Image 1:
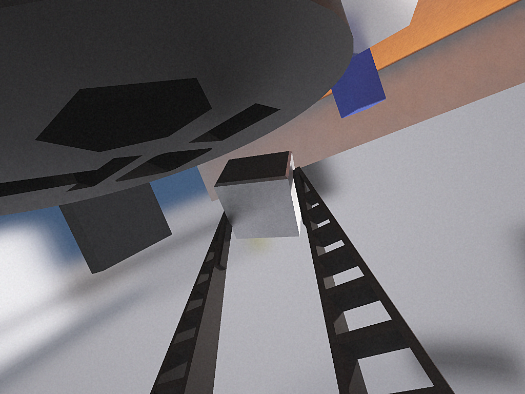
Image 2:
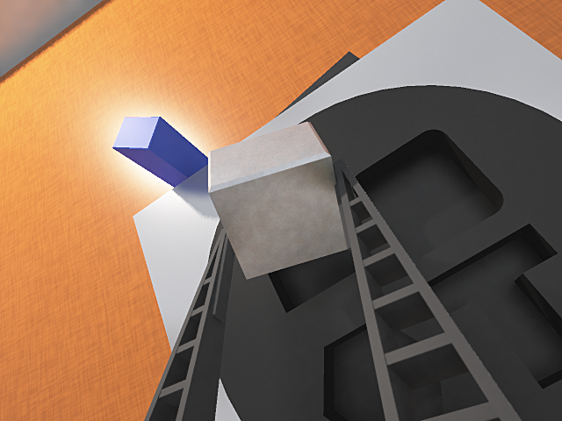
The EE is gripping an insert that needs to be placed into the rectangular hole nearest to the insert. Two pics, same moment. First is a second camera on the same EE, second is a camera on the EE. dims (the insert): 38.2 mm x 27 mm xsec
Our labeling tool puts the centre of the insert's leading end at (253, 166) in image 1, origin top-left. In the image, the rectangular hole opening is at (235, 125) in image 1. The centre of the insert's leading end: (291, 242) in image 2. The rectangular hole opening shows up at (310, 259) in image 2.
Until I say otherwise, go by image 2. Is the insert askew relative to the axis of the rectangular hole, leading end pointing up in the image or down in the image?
down
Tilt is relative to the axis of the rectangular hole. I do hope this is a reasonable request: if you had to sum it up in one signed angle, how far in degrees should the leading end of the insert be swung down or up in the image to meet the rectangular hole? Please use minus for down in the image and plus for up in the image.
+30°
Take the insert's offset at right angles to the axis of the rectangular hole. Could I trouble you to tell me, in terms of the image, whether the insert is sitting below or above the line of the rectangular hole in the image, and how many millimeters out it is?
Above, 1.7 mm
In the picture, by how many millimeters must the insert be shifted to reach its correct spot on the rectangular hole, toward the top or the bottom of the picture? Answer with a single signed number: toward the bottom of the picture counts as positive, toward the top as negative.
+1.7 mm
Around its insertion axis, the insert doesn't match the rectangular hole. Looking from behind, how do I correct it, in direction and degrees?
Counter-clockwise by 7°
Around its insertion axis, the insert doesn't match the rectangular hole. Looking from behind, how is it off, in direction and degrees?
Clockwise by 7°
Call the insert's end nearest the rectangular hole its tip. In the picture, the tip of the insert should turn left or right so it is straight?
right
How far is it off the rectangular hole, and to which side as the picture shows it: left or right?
0.9 mm to the left
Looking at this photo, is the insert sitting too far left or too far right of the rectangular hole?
It's sitting too far left.
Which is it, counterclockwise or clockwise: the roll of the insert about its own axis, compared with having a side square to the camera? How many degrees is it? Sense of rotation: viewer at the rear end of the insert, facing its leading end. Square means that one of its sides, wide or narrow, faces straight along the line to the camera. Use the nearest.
0 degrees
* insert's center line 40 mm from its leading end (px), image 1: (270, 221)
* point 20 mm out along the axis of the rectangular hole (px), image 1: (250, 162)
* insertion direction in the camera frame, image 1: [-0.37, -0.93, -0.09]
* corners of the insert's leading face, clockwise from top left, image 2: (244, 236), (326, 212), (344, 250), (250, 278)
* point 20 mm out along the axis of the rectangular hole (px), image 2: (295, 248)
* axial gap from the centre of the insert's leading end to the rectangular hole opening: 22.5 mm
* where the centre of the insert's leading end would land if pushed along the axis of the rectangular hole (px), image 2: (308, 256)
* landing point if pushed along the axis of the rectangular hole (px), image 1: (237, 125)
